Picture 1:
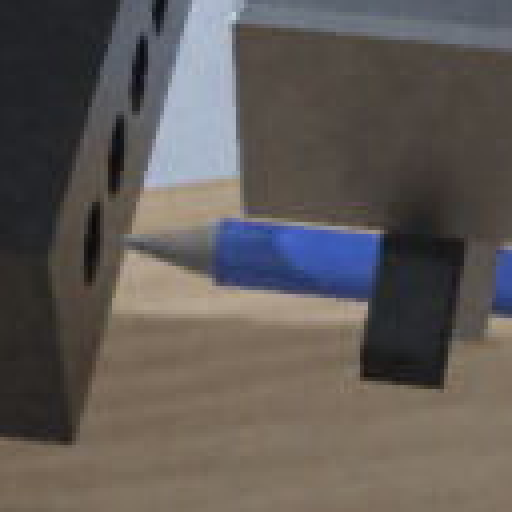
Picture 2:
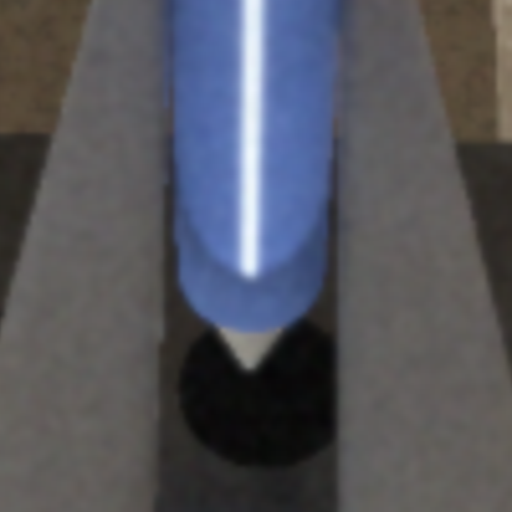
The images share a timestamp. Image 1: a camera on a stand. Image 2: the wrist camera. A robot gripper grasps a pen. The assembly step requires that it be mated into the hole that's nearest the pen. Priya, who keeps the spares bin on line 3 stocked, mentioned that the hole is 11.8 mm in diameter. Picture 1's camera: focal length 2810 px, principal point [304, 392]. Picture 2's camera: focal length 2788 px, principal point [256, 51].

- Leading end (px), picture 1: [118, 241]
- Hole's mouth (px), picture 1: [92, 242]
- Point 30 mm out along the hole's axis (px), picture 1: [315, 266]
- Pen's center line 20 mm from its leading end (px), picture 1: [266, 257]
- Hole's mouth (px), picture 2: [265, 387]
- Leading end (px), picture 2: [250, 361]
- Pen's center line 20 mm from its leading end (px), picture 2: [252, 218]
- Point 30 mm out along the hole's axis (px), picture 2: [272, 168]
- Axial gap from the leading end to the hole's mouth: 3.2 mm
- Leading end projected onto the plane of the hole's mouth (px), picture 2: [249, 382]
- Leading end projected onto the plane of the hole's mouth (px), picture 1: [94, 238]
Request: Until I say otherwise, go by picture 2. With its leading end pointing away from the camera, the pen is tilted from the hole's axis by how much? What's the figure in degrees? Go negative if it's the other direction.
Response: 0
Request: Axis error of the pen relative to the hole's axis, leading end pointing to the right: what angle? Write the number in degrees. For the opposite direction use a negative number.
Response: 0
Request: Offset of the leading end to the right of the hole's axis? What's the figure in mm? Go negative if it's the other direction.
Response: -1.1
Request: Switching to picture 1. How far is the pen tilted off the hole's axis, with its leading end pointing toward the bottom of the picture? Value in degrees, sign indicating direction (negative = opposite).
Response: 0
